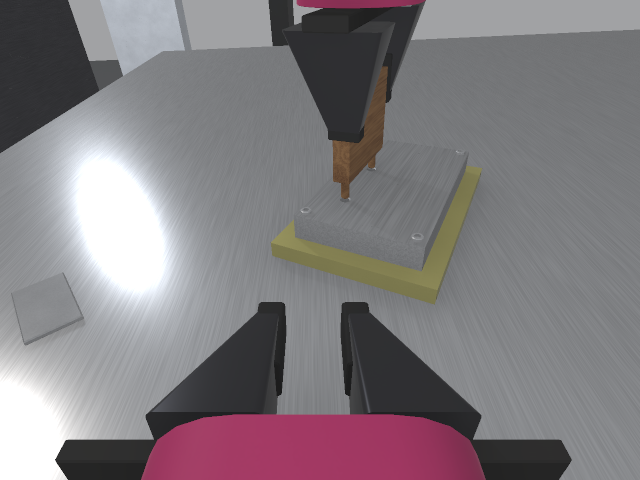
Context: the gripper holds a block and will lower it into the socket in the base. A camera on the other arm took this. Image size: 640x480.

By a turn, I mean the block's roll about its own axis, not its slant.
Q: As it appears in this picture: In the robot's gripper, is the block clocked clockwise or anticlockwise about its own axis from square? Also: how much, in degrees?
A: 6° clockwise
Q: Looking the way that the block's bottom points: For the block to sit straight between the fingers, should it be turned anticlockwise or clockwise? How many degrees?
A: 6° anticlockwise
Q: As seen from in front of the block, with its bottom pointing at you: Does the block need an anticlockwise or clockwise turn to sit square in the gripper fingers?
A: Clockwise
